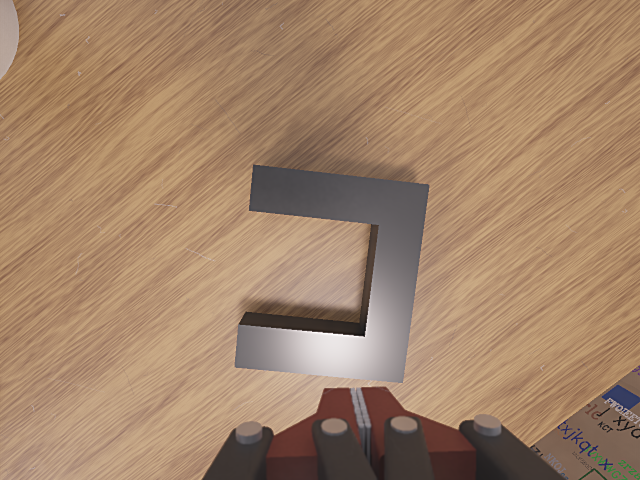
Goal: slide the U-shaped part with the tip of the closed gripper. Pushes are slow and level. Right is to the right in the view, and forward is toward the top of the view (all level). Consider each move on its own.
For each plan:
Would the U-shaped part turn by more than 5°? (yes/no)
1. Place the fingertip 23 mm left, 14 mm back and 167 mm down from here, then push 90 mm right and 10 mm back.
yes
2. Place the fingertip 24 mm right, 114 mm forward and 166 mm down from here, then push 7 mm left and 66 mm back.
no
